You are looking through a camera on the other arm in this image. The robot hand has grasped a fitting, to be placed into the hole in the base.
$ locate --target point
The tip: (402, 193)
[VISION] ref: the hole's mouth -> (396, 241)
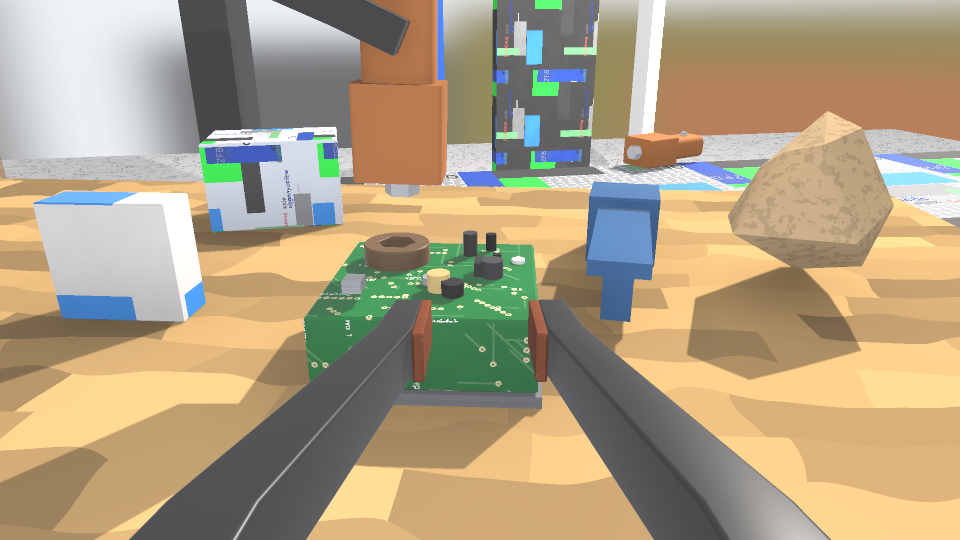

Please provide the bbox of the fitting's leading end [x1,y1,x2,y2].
[386, 190, 417, 197]

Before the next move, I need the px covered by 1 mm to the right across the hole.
2.8

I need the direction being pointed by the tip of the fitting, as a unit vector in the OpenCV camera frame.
[-0.02, 0.93, 0.36]

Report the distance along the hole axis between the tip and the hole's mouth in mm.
18.0 mm

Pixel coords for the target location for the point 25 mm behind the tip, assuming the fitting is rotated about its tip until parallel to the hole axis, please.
(399, 121)

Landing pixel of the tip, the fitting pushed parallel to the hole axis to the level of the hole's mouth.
(404, 241)

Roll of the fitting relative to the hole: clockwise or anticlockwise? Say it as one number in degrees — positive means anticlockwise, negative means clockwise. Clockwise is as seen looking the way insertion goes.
+1

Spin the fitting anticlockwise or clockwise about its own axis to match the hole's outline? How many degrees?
1° clockwise

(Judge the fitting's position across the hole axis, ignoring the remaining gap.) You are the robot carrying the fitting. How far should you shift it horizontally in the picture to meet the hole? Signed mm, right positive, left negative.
-2.8 mm

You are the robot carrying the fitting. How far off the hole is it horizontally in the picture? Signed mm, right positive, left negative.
+2.8 mm

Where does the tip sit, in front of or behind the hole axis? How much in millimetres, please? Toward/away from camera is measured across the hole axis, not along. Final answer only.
0.5 mm in front

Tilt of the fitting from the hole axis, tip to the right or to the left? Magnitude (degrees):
1° left
